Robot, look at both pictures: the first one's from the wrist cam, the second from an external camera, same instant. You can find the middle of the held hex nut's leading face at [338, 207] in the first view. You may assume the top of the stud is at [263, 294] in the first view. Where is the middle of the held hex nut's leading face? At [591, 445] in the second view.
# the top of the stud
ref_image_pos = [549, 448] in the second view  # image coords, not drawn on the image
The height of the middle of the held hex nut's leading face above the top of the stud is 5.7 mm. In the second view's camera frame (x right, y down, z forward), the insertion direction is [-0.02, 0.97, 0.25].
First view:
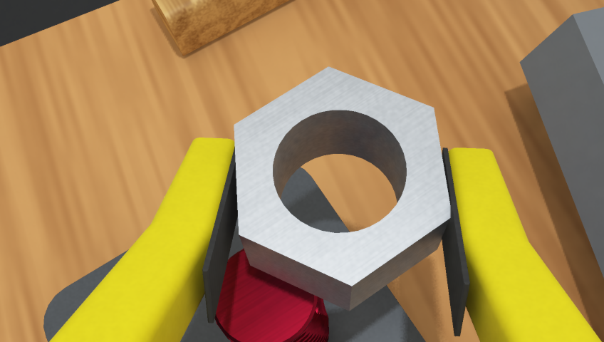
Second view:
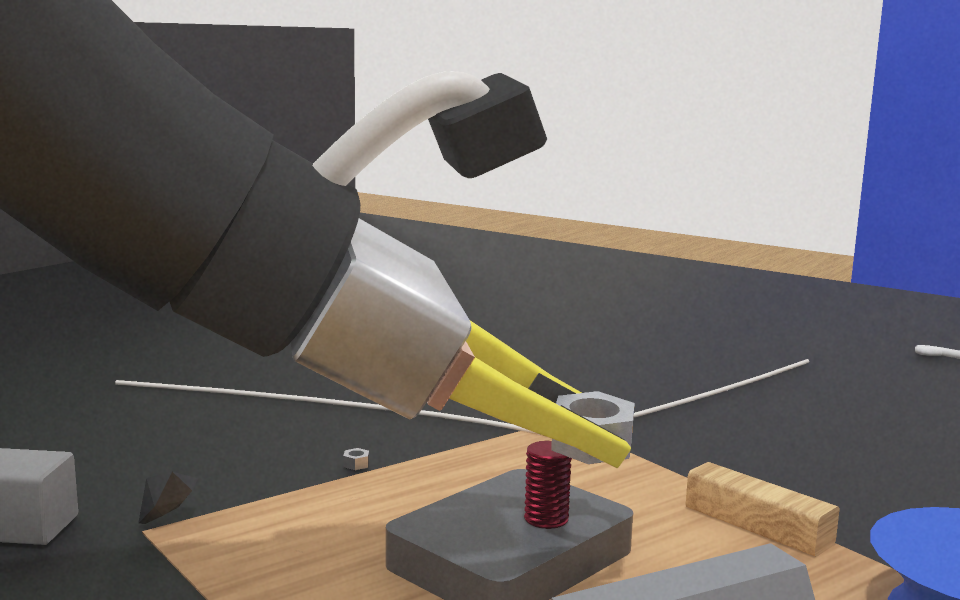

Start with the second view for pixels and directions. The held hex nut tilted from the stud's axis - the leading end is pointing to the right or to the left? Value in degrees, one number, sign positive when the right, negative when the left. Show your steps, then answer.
Leading end at [591, 445]
10 mm back along its center line: [593, 423]
If it were straight, that would be at [593, 422]
The difference has a component of 0.3 px to the right
At about 2.43 px/mm, that's 0.3 / 2.43 = 0.1 mm
Its tail end leans asin(0.1 / 10) = 1° that way, so its leading end points to the left
=> -1
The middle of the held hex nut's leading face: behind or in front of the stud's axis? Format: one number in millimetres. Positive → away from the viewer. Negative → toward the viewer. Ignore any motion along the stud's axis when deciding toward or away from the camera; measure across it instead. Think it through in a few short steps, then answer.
The second view: leading end at [591, 445], stud at [549, 448]
The first view: leading end at [338, 207], stud at [263, 294]
Let g be the gap along the axis, d the offset away from the second view's camera, and s the offset to the right in the second view
s ≈ 17.9 mm
In the second view it looks 2.2 mm out along the axis: 0.93 g + 0.37 d - 0.01 s = 2.2
In the first view it looks 6.2 mm out along the axis: 0.28 g + 0.75 d + 0.59 s = 6.2
Solving: g = 5.7 mm, d = -8.0 mm
=> -8.0
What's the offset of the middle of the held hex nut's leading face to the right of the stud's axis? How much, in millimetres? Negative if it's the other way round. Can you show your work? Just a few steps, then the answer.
Leading end at [591, 445], stud at [549, 448]
Gap along the axis ≈ 5.7 mm
Pushed straight on, it lands at [591, 458]
Its miss has a component of 42.4 px to the right
Scale that way ≈ 2.37 px/mm
Offset = 42.4 / 2.37 = 17.9 mm
=> +17.9
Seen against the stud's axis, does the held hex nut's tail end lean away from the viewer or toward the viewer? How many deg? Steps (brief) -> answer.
Leading end at [591, 445]
10 mm back along its center line: [593, 423]
If it were straight, that would be at [593, 422]
The difference has a component of 0.5 px toward the viewer
At about 0.85 px/mm, that's 0.5 / 0.85 = 0.6 mm
Its tail end leans asin(0.6 / 10) = 3° that way, so its leading end points away from the viewer
=> 3 deg toward
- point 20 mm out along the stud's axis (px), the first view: [244, 262]
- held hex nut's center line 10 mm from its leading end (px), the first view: [339, 186]
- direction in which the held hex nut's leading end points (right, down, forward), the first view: [0.04, 0.39, 0.92]
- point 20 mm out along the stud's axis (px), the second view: [551, 404]
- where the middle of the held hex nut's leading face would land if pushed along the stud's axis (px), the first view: [340, 218]
